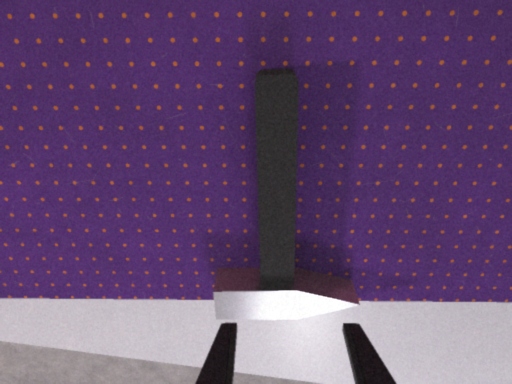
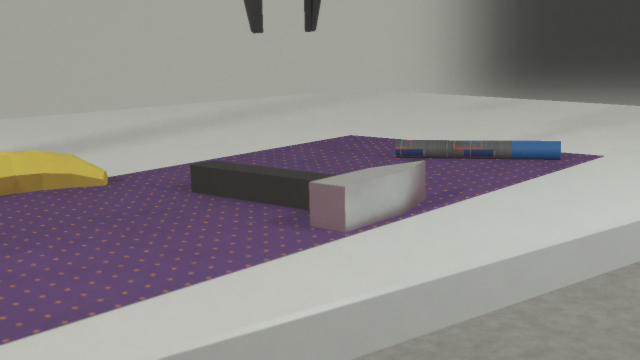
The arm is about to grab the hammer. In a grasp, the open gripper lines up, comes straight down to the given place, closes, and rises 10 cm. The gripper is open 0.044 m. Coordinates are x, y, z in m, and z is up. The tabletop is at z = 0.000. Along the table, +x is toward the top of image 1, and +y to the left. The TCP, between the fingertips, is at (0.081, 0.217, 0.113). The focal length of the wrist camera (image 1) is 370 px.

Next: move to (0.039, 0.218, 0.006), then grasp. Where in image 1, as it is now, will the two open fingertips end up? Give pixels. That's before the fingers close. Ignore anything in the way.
(247, 254) and (308, 254)

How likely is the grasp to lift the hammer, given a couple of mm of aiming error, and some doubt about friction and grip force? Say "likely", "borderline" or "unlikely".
likely
